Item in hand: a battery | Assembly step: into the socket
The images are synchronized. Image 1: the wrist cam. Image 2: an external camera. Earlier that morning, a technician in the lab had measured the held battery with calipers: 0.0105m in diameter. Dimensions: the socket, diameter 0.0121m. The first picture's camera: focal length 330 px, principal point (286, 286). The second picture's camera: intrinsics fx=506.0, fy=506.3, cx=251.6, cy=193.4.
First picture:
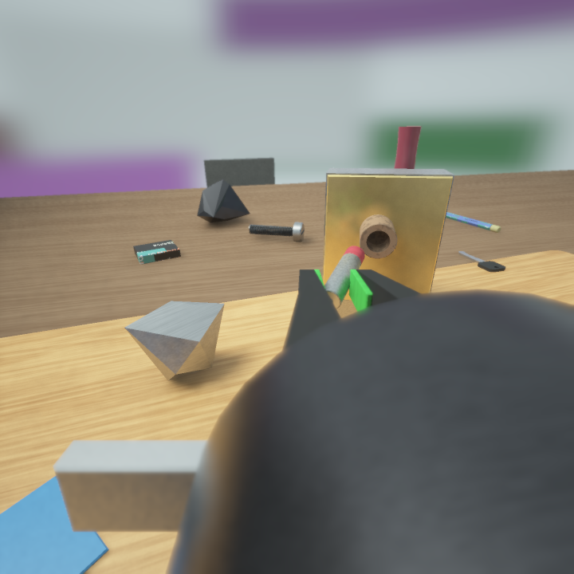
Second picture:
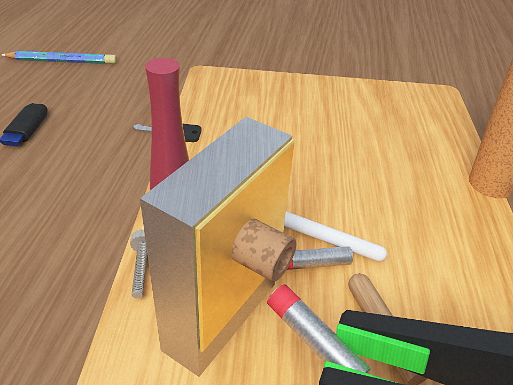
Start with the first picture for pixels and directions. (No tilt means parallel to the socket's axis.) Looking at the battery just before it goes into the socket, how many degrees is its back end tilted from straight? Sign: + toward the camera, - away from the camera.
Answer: -6°
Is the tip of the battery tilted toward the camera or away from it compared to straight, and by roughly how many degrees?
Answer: Toward the camera, 6°
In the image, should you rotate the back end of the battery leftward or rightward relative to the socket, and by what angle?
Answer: Rightward, 14°
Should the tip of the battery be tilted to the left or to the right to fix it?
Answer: The tip should be tilted to the left.
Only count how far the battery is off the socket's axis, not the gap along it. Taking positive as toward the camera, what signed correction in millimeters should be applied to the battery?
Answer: +5.0 mm
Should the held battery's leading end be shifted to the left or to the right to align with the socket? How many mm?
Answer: right, 12.0 mm
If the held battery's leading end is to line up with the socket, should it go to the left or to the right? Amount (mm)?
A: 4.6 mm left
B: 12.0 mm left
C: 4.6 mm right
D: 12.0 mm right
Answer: D
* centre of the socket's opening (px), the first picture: (378, 241)
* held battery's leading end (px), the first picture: (355, 254)
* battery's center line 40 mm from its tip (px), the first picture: (332, 295)
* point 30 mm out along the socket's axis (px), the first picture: (381, 262)
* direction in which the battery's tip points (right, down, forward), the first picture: [0.41, -0.53, 0.74]
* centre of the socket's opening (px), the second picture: (284, 260)
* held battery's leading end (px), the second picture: (276, 293)
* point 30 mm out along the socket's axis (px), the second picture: (352, 296)
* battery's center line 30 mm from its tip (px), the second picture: (332, 350)
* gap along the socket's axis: 3.7 mm
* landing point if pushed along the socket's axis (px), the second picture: (268, 289)
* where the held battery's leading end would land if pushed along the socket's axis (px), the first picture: (355, 252)
